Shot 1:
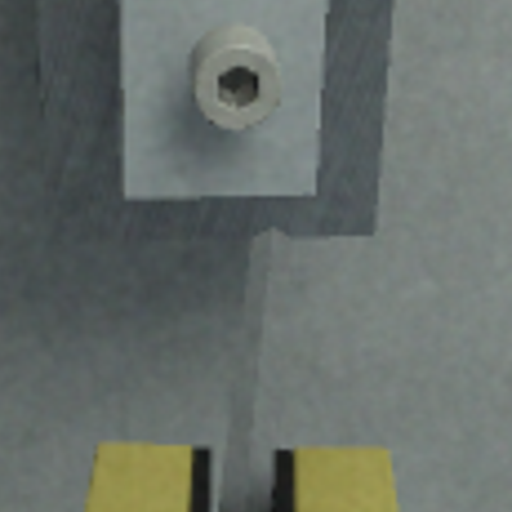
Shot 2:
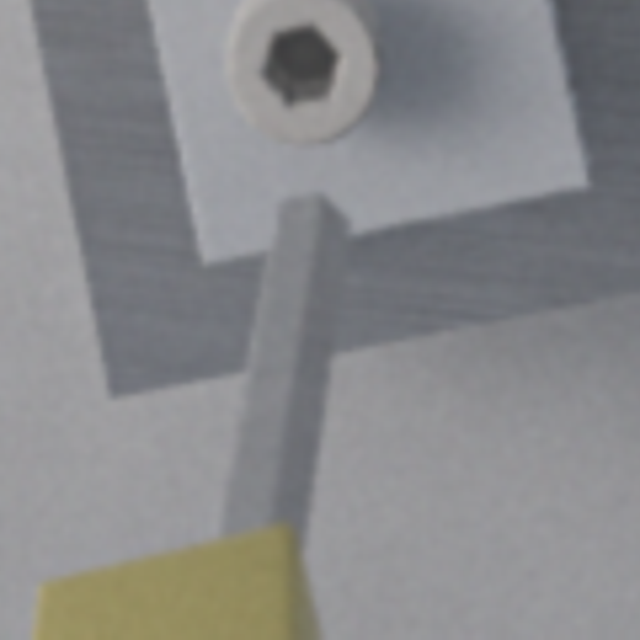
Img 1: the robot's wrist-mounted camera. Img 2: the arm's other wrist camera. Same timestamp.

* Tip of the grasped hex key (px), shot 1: (272, 248)
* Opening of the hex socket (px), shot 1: (238, 89)
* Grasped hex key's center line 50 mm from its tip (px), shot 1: (248, 491)
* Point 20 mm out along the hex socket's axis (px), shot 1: (257, 161)
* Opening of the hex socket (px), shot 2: (303, 66)
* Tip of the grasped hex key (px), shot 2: (311, 227)
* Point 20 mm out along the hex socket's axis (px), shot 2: (289, 149)
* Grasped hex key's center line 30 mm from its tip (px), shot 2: (263, 521)
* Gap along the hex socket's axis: 36 mm
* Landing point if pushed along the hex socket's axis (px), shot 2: (333, 65)
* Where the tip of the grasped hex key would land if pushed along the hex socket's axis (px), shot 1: (234, 106)
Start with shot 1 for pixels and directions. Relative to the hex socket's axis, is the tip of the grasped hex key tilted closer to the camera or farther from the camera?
Farther
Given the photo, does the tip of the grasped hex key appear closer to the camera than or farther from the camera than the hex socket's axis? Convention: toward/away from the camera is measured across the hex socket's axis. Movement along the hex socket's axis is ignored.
Farther
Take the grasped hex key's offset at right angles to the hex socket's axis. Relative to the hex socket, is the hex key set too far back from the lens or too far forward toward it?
Too far back from the lens, 2 mm.
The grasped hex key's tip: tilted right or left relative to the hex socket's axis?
Right
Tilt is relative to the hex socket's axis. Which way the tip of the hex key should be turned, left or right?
It should be turned to the left.
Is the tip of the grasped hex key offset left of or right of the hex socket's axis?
Left
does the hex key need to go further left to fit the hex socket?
no
